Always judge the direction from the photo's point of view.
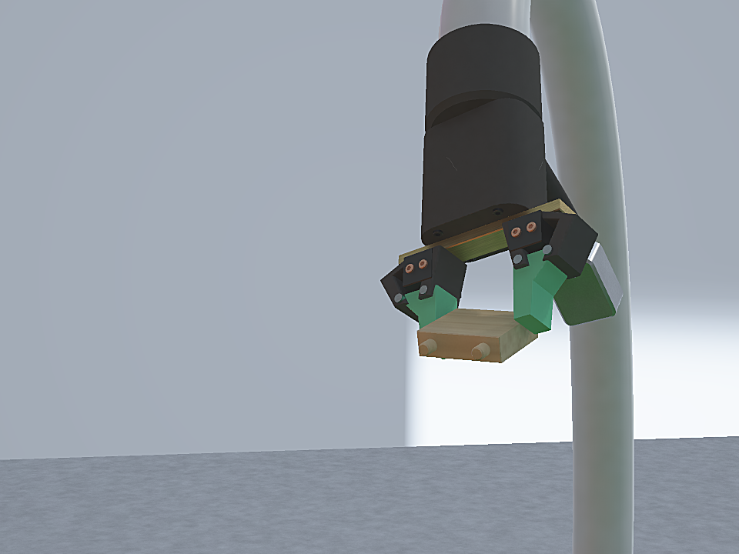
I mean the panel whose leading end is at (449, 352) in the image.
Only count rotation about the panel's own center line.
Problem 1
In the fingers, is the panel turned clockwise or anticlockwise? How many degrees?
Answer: 18° clockwise
